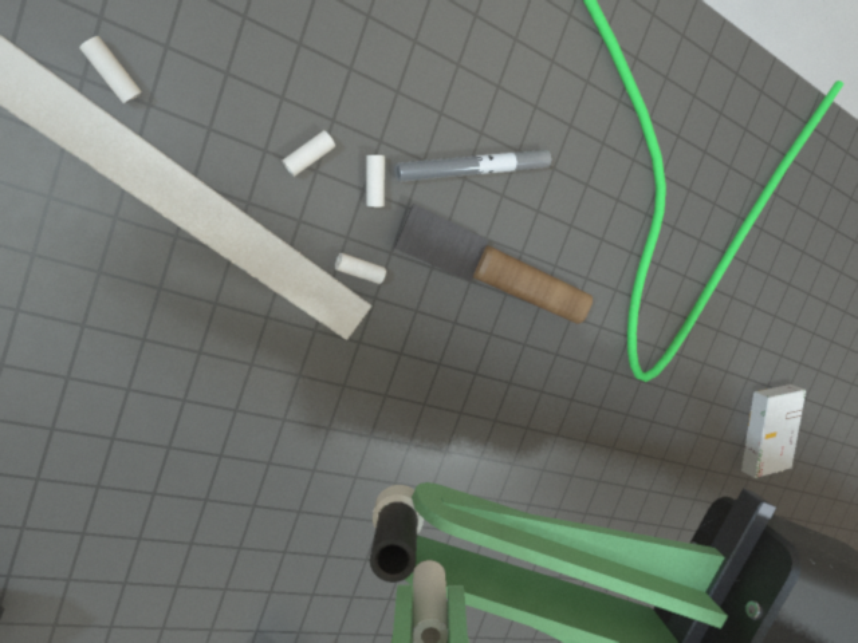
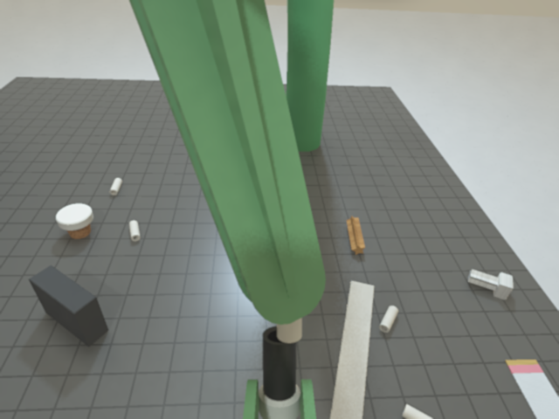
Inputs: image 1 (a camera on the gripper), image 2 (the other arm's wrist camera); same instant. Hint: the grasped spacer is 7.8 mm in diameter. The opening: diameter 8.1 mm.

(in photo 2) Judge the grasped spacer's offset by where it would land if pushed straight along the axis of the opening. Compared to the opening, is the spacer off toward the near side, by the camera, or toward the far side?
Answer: Toward the near side, 8.7 mm.
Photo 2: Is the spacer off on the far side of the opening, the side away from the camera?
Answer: No
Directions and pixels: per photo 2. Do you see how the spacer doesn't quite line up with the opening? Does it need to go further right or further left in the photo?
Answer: It needs to go further left.
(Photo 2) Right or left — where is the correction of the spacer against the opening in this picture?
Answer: Left
